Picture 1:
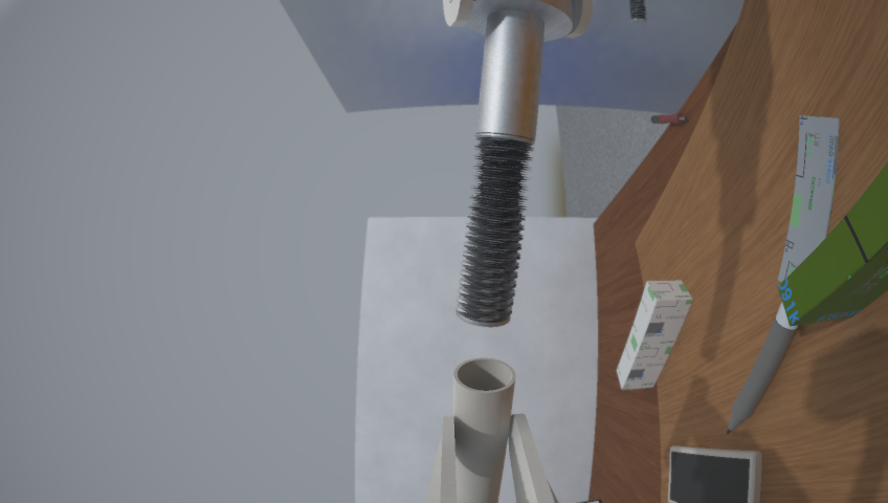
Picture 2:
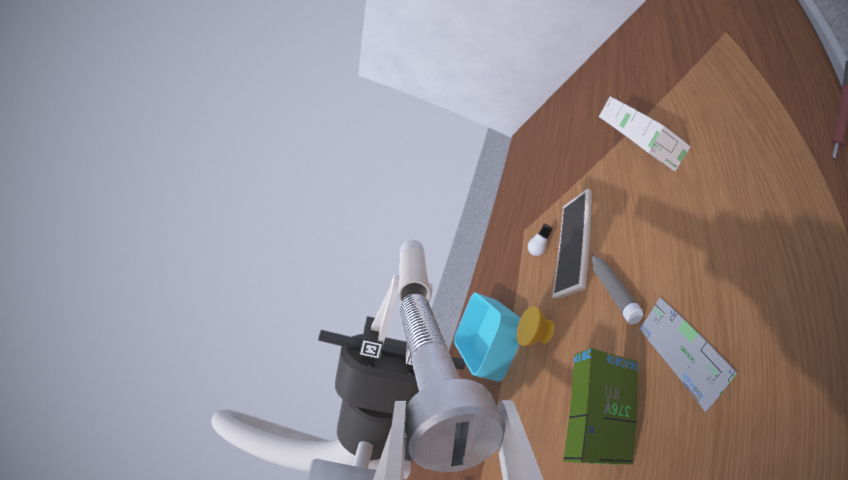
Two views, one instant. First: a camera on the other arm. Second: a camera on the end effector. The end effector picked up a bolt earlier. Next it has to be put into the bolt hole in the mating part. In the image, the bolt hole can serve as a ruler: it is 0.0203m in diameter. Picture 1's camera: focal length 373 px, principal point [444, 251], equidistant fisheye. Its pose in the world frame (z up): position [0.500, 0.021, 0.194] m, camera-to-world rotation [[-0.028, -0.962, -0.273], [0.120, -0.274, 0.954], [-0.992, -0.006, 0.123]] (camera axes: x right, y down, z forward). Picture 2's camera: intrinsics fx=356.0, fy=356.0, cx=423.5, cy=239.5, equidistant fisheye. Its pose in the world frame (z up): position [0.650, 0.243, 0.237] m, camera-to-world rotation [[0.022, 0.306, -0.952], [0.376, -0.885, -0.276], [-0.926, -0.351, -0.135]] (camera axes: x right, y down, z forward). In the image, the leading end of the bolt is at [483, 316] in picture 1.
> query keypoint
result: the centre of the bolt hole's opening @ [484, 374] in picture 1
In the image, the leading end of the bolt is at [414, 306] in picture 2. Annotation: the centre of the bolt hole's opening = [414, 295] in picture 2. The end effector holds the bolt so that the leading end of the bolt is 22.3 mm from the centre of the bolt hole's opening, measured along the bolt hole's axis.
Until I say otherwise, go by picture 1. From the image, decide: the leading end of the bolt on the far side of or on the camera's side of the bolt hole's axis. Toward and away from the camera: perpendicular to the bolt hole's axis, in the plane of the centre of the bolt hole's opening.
far side
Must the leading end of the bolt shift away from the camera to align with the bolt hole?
no
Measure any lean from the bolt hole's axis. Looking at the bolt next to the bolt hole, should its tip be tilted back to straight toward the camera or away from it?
Its tip should be tilted back away from the camera.
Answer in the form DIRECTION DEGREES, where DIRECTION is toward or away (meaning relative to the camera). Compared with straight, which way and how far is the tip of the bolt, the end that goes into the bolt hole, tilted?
toward 5
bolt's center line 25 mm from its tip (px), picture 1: [492, 246]
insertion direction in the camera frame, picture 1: [0.00, 0.96, 0.28]
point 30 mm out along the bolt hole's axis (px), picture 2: [415, 316]
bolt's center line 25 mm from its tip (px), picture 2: [420, 325]
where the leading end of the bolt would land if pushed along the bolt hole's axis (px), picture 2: [413, 291]
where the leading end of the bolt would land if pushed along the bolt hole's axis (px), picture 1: [480, 369]
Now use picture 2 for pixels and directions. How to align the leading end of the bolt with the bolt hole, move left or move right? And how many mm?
0.5 mm right
